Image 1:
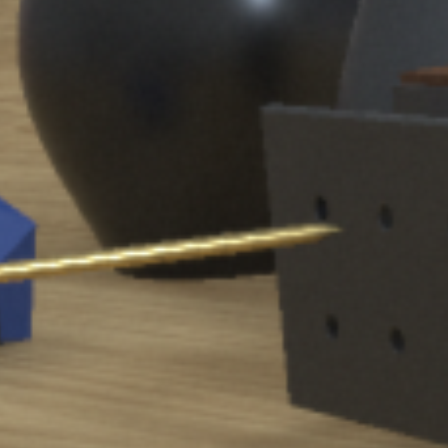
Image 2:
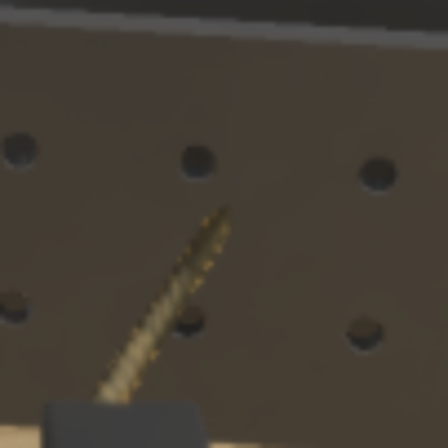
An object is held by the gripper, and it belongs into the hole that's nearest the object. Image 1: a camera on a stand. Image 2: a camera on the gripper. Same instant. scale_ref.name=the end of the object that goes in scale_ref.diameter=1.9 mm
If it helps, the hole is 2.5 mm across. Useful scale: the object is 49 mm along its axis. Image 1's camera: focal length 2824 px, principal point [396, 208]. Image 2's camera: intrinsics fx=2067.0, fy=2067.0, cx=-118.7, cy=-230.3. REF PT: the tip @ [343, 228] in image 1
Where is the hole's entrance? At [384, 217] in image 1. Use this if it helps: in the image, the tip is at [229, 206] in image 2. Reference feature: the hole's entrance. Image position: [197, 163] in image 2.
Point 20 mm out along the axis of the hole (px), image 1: [209, 249]
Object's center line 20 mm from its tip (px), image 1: [142, 254]
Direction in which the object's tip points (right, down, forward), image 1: [0.96, -0.12, 0.25]
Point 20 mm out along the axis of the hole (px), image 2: [205, 309]
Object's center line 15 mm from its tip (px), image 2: [164, 310]
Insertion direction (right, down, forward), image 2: [0.12, -0.26, 0.96]
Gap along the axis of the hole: 0.0061 m
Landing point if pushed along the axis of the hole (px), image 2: [226, 166]
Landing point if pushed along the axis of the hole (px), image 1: [395, 219]
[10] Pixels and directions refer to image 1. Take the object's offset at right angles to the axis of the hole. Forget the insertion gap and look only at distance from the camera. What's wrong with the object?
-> Too close to the camera.
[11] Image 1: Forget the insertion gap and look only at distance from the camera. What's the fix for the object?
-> Move it away from the camera.
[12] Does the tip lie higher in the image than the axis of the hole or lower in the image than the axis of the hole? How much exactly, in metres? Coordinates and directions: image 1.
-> 0.0004 m lower
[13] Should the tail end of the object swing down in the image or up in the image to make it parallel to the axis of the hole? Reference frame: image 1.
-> Down
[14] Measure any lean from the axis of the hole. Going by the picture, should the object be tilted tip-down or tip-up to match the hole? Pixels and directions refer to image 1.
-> tip-up
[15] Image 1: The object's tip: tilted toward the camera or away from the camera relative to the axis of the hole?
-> Toward
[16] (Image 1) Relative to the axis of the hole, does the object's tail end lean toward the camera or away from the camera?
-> Away
